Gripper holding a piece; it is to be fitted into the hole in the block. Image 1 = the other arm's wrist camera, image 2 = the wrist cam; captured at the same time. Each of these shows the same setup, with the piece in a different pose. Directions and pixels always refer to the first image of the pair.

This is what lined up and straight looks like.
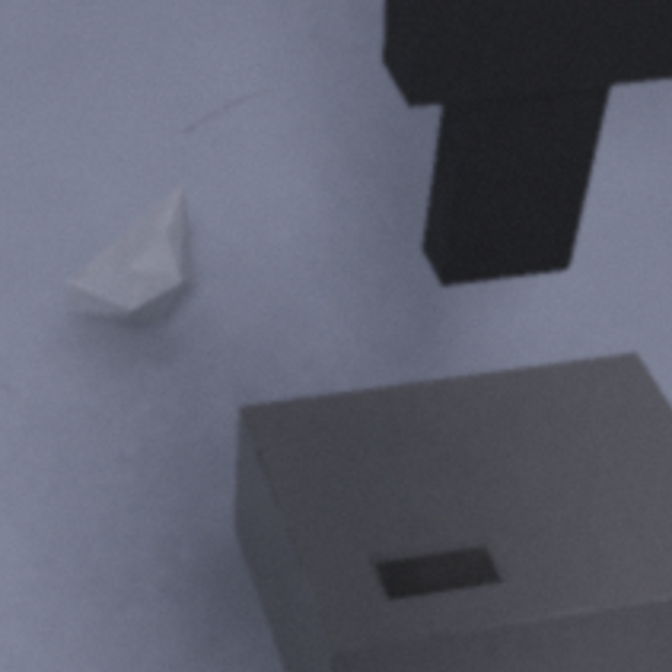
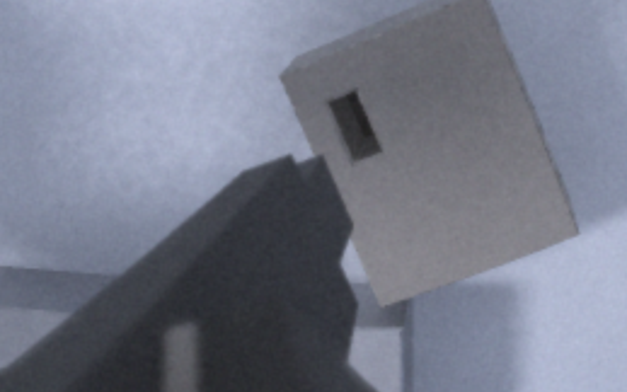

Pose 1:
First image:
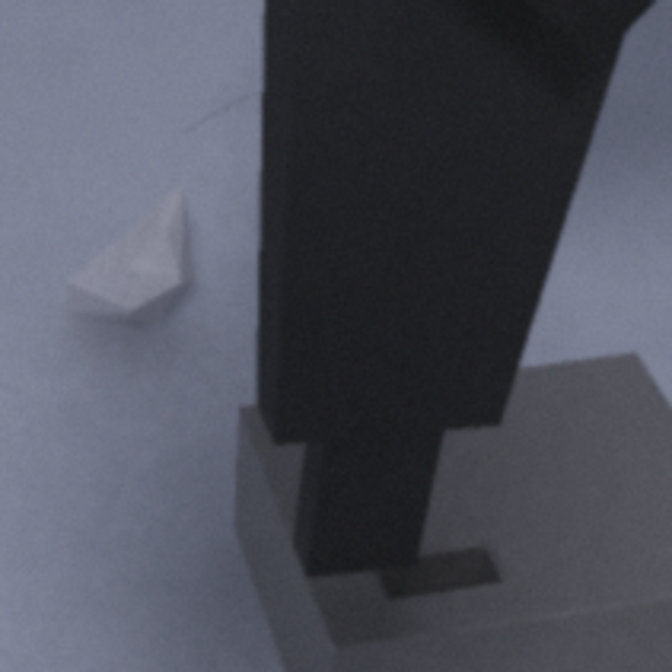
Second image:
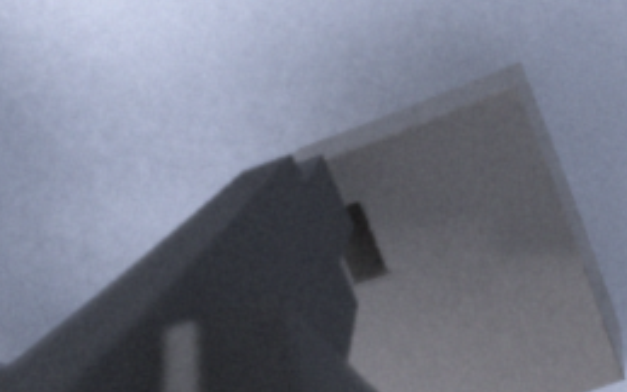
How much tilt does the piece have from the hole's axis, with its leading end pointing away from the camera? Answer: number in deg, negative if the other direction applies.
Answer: -5
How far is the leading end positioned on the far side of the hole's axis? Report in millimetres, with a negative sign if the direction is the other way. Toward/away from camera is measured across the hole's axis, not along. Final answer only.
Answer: -4
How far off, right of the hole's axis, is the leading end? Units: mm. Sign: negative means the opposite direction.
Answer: -9
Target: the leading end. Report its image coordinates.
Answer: (353, 557)
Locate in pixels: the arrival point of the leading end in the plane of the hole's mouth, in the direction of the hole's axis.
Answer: (350, 584)
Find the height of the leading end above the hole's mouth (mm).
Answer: 4 mm

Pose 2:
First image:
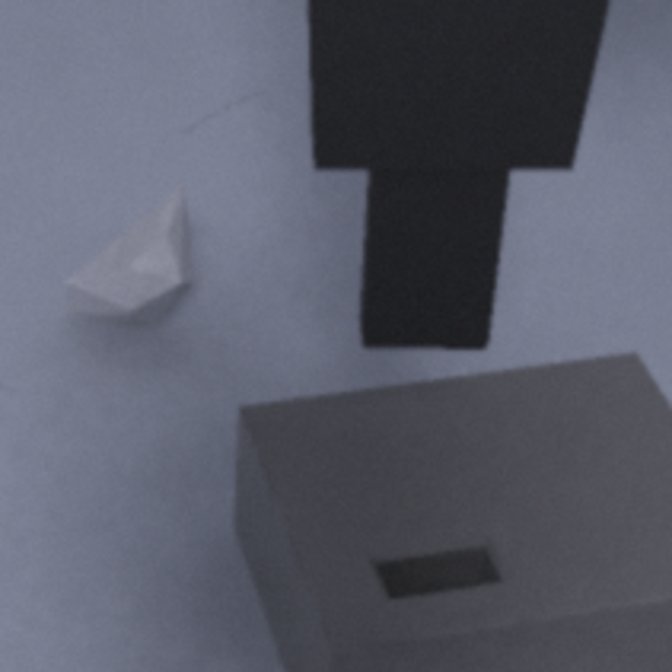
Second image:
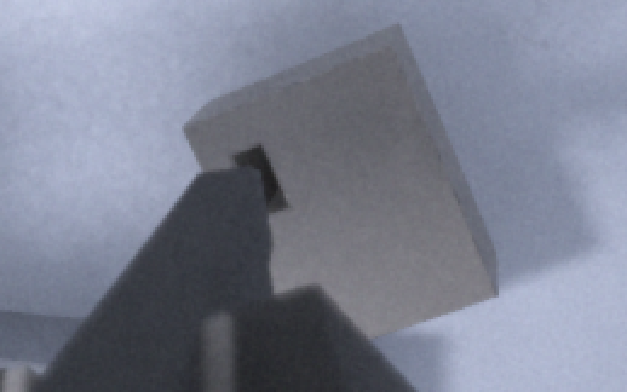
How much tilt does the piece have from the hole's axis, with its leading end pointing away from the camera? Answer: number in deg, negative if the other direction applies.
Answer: -8
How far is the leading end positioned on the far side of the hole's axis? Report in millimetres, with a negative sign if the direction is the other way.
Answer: 4
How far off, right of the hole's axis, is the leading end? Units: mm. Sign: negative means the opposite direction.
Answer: -5
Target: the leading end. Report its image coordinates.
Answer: (422, 337)
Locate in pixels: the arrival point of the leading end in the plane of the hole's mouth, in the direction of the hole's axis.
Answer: (393, 535)
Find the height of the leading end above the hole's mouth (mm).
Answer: 25 mm

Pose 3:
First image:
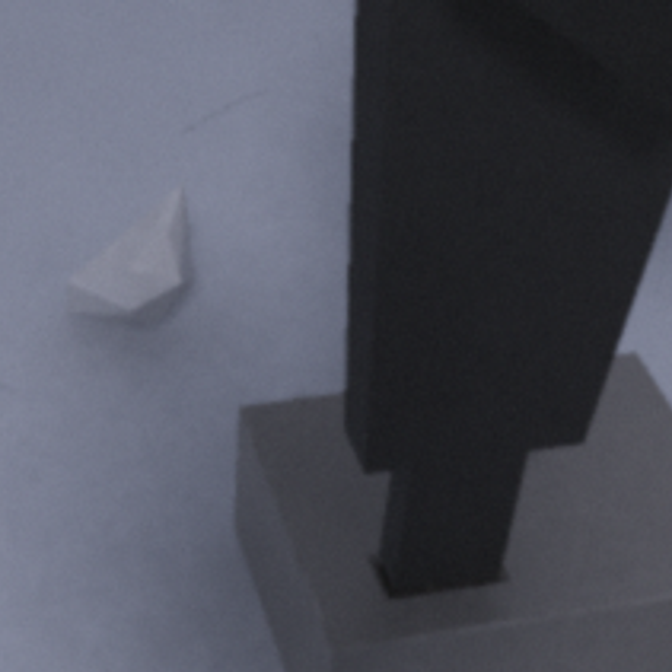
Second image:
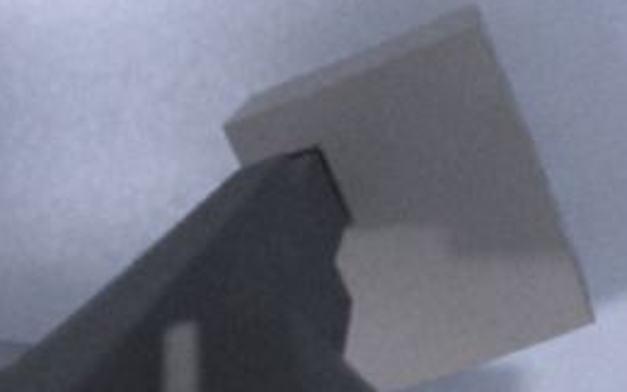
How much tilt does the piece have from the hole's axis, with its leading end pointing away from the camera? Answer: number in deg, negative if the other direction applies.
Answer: 0
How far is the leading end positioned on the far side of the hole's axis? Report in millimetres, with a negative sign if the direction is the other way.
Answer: 0
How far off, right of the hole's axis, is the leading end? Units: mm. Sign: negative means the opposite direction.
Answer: 0
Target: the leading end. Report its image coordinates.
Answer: (439, 566)
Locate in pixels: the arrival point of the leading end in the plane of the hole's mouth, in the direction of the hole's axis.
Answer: (438, 567)
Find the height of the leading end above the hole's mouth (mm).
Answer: 0 mm

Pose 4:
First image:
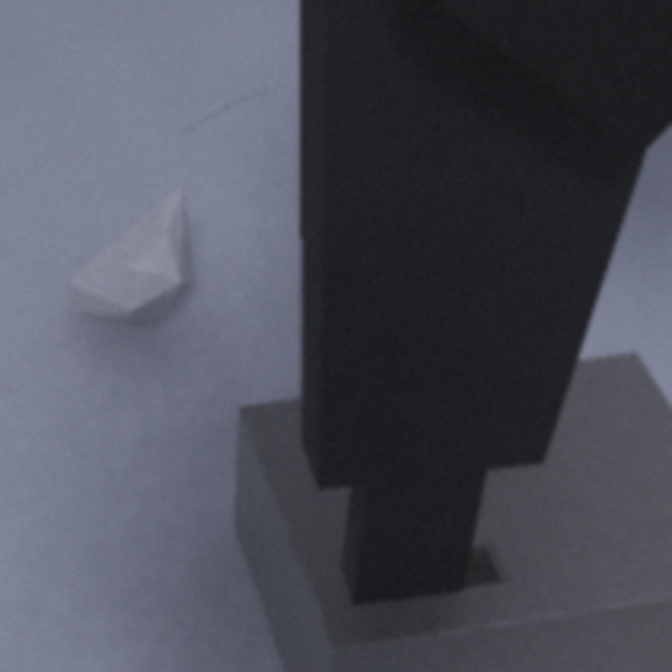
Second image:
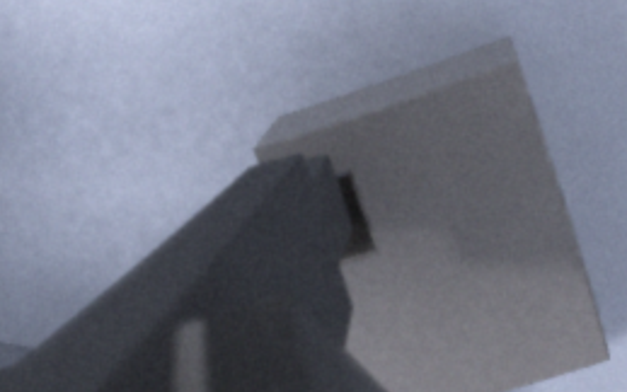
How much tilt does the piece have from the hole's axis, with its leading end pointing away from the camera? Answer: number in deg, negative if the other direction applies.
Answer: 0
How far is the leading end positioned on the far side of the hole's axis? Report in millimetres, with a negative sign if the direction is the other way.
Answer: -3
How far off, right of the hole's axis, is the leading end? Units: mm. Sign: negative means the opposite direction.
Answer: -3
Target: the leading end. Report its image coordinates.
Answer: (401, 582)
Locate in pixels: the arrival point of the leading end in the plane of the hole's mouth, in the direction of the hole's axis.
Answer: (401, 583)
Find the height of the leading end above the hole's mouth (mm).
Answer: 0 mm
